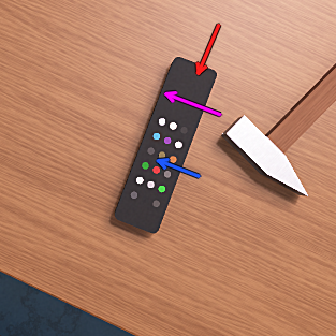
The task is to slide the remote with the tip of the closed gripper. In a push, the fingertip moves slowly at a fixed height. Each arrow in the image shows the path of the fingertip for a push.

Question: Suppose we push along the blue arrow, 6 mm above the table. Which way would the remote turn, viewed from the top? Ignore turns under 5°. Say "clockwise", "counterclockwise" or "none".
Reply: clockwise
